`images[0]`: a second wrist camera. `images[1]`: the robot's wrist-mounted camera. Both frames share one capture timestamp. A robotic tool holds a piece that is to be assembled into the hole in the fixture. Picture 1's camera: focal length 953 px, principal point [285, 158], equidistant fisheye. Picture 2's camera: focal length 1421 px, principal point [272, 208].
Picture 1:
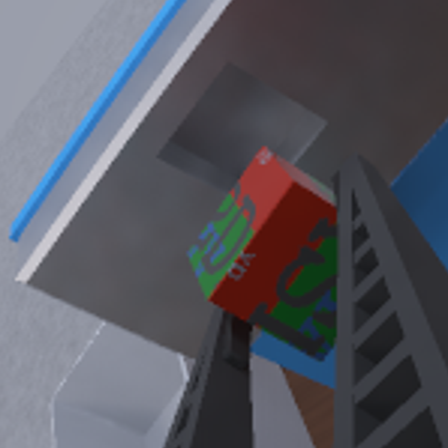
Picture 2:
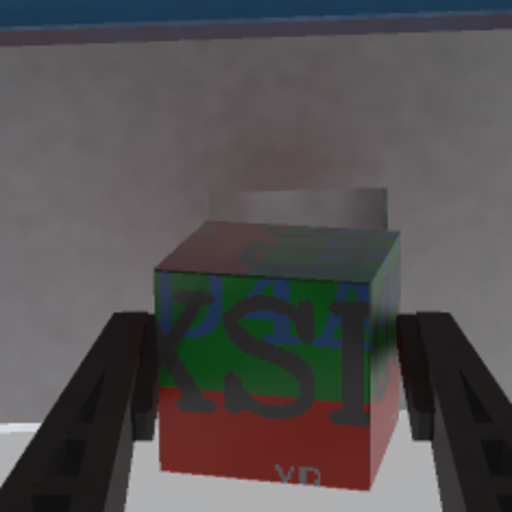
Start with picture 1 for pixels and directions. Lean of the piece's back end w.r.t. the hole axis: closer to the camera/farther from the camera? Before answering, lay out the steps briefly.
Leading end at [276, 231]
20 mm back along its center line: [307, 275]
If it were straight, that would be at [297, 302]
The difference has a component of 20.5 px closer to the camera
At about 4.84 px/mm, that's 20.5 / 4.84 = 4.2 mm
Its back end leans asin(4.2 / 20) = 12° that way, so its leading end points farther from the camera
So: closer

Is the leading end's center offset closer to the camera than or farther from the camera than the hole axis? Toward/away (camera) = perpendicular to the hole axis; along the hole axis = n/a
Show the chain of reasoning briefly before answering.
Picture 1: leading end at [276, 231], hole at [242, 139]
Picture 2: leading end at [303, 319], hole at [298, 279]
Let g be the gap along the axis, d the offset away from picture 1's camera, and s the offset to the right in picture 1
s ≈ 1.5 mm
In picture 1 it looks 17.3 mm out along the axis: 0.5 g + 0.87 d - 0.01 s = 17.3
In picture 2 it looks 4.7 mm out along the axis: 0.22 g - 0.71 d - 0.67 s = 4.7
Solving: g = 31.6 mm, d = 1.8 mm
So: farther

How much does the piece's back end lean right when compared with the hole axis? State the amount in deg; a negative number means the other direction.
8

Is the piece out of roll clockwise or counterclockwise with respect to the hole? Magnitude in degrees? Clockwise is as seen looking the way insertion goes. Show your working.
Across its leading end, its midline runs from [239, 283] to [314, 179]
Matched to the hole, that would run from [241, 284] to [312, 177]
So it's rolled about 2° clockwise
So: clockwise, 2 degrees

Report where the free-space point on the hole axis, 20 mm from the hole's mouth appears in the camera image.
[256, 191]

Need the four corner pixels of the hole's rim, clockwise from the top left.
[228, 61], [328, 122], [255, 210], [155, 157]

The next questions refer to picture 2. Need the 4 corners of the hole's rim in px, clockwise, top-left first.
[204, 193], [387, 187], [391, 363], [211, 369]

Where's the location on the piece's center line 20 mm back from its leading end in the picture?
[261, 380]

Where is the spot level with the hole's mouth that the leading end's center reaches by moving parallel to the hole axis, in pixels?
[298, 262]

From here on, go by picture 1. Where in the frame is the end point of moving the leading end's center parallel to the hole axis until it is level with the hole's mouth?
[251, 144]

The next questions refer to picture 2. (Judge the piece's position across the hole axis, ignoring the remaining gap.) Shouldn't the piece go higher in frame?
No

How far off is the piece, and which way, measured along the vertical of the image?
2.4 mm toward the top
